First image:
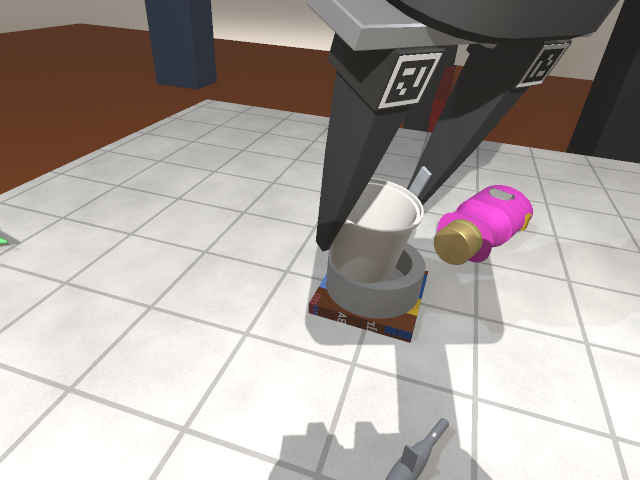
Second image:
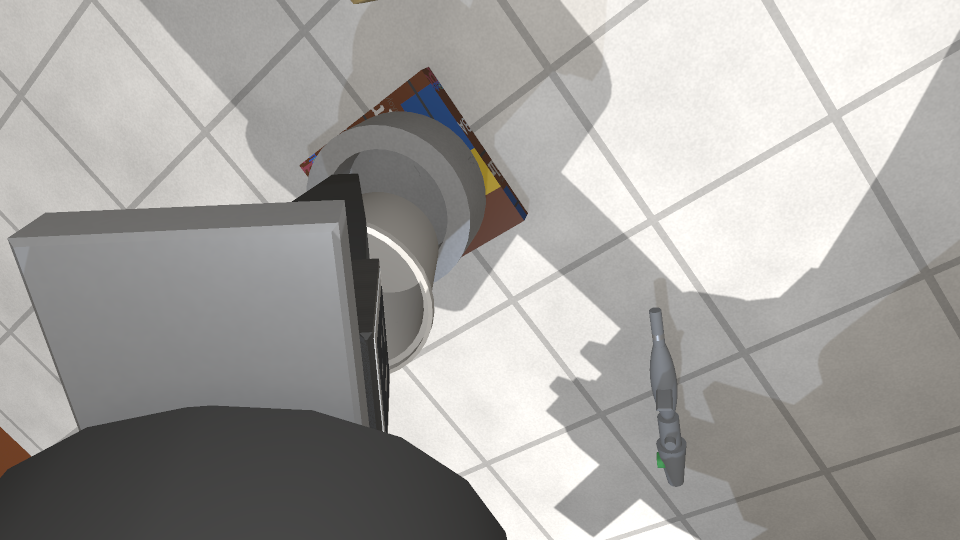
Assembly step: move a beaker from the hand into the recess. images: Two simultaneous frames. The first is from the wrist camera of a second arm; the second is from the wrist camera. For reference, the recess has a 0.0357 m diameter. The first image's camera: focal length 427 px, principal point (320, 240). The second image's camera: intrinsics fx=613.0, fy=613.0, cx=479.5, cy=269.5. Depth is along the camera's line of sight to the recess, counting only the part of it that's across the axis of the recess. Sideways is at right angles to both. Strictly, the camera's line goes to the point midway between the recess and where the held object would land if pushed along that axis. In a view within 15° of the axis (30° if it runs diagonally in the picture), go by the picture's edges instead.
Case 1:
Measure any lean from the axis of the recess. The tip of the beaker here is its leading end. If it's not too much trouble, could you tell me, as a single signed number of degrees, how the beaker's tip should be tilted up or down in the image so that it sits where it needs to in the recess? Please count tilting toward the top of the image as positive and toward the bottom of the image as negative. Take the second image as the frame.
-5°
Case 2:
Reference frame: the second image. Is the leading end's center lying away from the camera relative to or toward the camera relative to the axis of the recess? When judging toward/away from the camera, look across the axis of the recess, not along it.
away
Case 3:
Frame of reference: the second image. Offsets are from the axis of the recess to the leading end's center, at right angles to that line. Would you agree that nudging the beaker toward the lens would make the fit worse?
No
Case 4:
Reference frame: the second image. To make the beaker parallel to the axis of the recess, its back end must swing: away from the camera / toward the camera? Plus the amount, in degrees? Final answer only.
away, 4°
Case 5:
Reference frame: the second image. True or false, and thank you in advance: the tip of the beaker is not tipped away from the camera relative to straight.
False
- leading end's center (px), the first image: (362, 260)
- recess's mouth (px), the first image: (376, 258)
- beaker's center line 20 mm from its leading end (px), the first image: (369, 227)
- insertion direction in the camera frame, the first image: [-0.05, 0.84, 0.54]
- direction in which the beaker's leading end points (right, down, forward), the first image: [-0.11, 0.78, 0.62]
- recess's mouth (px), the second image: (386, 212)
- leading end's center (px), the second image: (383, 244)
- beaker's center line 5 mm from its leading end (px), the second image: (378, 252)
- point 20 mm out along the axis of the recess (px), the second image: (355, 240)
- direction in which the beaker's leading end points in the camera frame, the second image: [0.14, -0.44, 0.89]
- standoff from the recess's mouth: 0.2 cm
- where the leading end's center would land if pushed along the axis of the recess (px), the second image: (386, 242)
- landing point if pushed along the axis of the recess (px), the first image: (361, 263)
